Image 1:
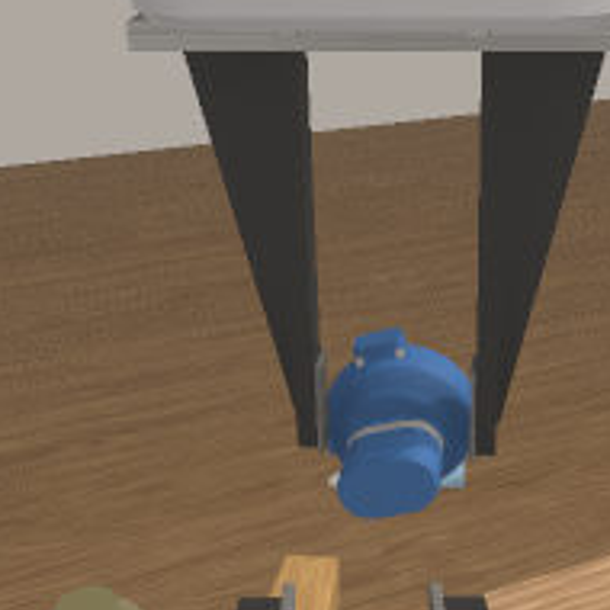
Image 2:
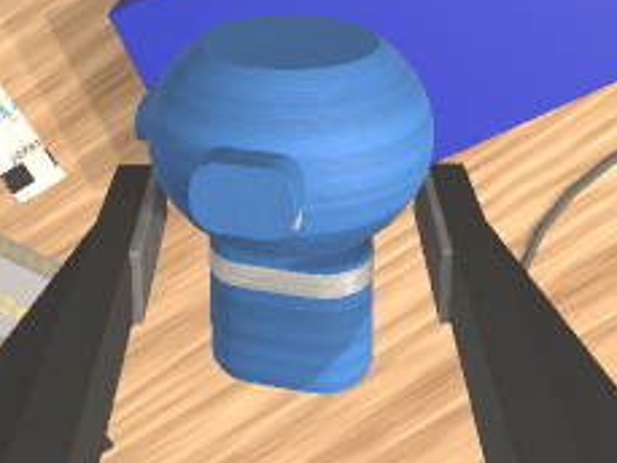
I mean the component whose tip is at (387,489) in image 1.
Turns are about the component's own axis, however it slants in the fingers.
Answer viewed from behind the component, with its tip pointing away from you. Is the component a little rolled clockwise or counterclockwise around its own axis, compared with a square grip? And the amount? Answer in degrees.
Clockwise, 15 degrees

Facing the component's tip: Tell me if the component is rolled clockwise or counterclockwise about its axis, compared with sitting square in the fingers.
Counterclockwise

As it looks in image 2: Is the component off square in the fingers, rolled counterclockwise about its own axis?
No

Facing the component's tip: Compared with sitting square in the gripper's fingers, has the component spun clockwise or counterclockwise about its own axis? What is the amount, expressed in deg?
Counterclockwise, 15 degrees
